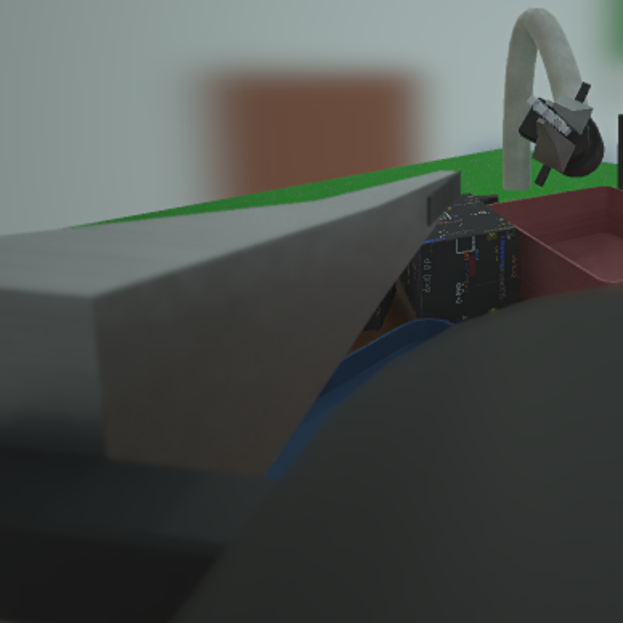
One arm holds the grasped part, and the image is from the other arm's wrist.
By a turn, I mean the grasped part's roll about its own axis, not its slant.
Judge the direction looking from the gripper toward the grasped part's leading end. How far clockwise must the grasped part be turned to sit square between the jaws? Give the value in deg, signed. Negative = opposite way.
11.3
